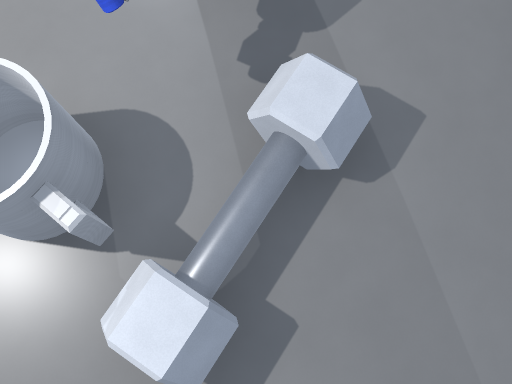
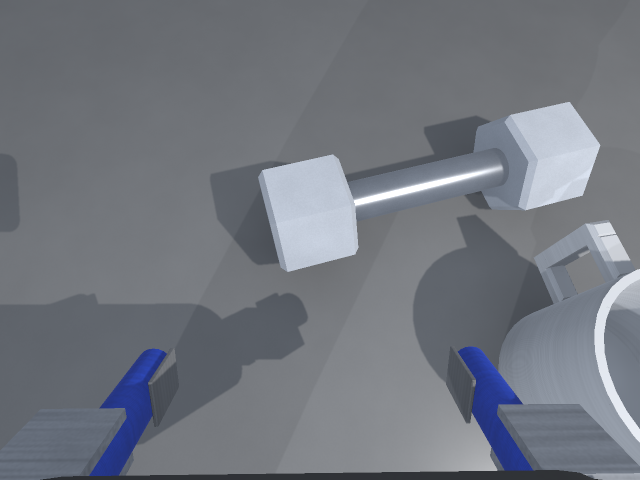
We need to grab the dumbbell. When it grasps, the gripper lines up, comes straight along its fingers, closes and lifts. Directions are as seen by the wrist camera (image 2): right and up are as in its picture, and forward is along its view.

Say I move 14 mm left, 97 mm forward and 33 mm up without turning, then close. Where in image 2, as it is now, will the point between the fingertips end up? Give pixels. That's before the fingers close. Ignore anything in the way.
[292, 255]

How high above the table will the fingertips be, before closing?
14 mm

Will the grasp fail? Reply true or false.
true

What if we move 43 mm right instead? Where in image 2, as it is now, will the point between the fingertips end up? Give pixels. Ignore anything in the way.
[441, 366]

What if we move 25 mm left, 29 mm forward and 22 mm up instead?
[252, 289]

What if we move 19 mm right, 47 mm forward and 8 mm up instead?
[355, 313]

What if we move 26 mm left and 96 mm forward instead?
[272, 311]

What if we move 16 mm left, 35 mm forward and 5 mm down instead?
[277, 351]

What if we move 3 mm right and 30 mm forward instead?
[322, 341]

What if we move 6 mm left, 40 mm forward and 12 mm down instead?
[302, 363]
